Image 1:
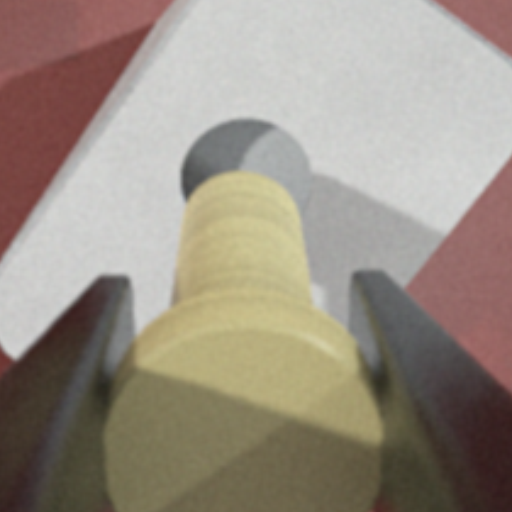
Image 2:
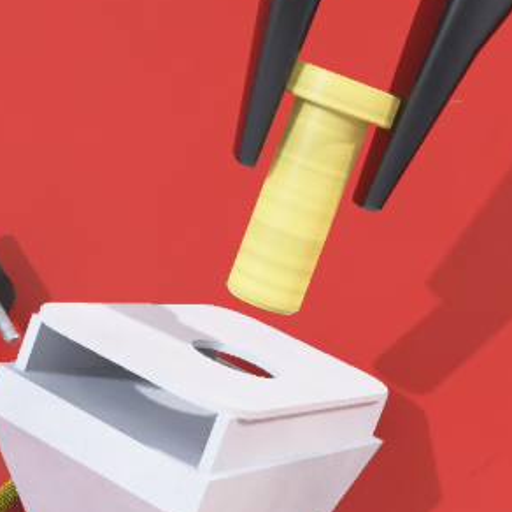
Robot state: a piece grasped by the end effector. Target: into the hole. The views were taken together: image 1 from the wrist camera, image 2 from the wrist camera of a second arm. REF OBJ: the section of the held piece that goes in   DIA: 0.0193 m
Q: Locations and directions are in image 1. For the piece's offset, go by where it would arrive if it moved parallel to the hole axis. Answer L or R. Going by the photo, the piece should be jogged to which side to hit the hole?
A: R

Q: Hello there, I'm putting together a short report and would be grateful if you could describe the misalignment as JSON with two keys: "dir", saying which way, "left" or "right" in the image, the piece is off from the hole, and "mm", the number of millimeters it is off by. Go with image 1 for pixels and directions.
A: {"dir": "left", "mm": 1}

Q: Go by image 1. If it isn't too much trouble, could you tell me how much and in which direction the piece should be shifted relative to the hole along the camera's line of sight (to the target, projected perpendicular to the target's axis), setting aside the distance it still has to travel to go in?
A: 1 mm toward the camera

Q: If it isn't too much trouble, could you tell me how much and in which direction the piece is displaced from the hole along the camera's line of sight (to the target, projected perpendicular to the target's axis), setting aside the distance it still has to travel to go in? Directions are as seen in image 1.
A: 1 mm away from the camera
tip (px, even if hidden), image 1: [240, 224]
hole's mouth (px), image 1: [246, 182]
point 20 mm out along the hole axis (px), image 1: [247, 227]
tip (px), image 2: [260, 301]
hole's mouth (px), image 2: [236, 358]
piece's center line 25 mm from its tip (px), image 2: [295, 208]
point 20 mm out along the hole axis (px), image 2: [263, 285]
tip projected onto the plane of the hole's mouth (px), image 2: [239, 358]
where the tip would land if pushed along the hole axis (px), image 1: [240, 189]
